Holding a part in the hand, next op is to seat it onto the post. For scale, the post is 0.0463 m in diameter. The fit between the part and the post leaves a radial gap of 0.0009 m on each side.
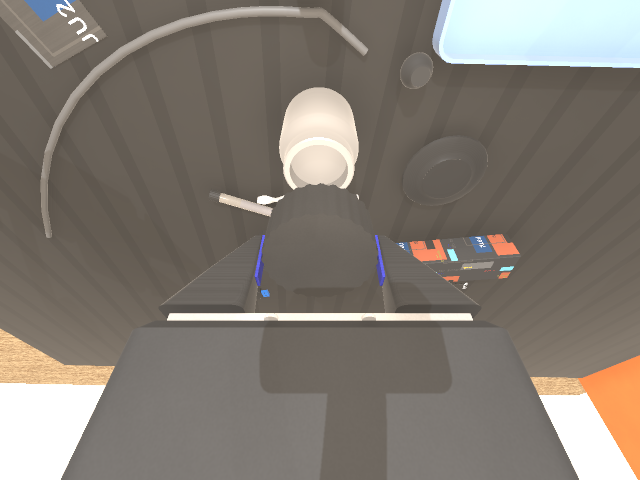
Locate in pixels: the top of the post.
(318, 171)
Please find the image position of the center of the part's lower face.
(320, 228)
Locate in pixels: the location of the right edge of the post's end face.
(352, 172)
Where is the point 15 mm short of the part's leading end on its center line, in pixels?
(320, 247)
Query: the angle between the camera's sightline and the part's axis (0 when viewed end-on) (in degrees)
38
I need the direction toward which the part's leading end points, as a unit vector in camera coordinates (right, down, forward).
[0.01, -0.65, 0.76]
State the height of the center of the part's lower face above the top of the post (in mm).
50
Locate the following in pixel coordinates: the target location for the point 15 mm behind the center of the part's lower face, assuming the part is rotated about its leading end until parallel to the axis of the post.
(320, 250)
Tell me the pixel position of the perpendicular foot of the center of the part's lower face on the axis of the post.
(318, 226)
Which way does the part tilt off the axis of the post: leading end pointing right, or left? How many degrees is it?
0°
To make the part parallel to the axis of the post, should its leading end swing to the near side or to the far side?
Near side
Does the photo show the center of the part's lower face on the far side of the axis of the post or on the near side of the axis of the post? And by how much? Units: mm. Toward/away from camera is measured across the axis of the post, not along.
2 mm to the far side
